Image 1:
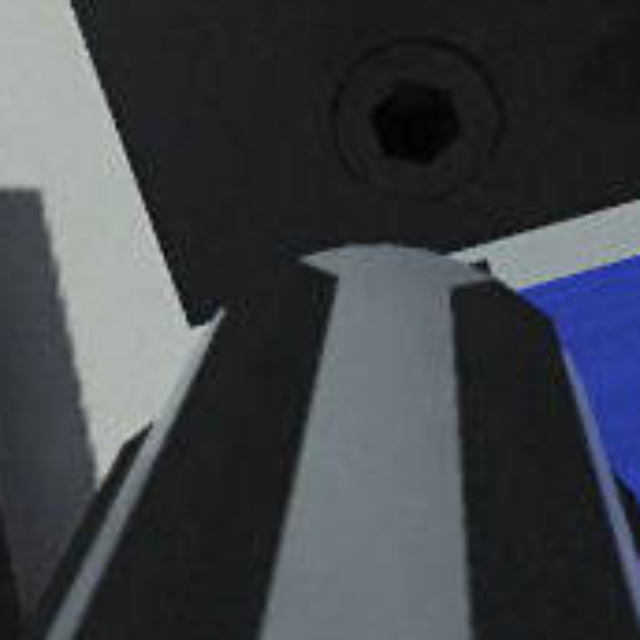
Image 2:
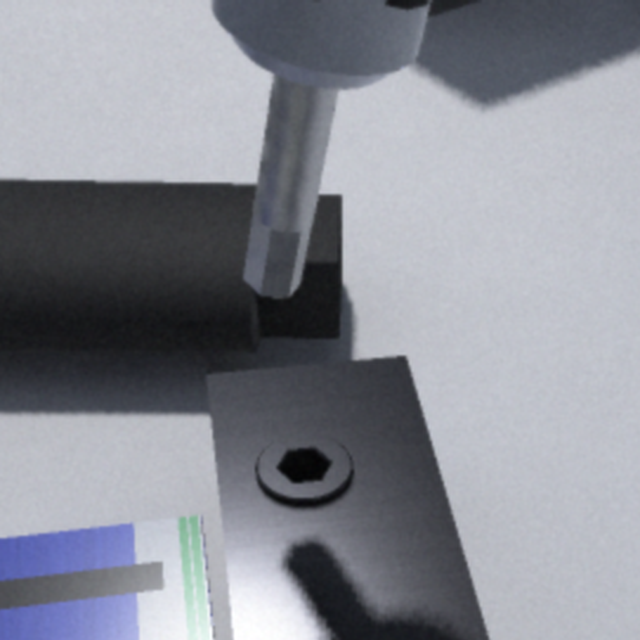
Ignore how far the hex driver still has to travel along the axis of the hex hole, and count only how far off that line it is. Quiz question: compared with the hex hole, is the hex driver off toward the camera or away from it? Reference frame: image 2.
Away from it

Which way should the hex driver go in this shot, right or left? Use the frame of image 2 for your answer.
It should go right.

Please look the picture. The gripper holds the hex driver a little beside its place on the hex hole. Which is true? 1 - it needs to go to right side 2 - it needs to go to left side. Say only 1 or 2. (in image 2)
1

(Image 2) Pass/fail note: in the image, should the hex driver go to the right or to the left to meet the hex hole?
To the right

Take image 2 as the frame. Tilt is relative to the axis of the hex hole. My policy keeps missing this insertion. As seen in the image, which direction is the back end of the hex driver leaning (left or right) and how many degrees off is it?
Right, 12 degrees
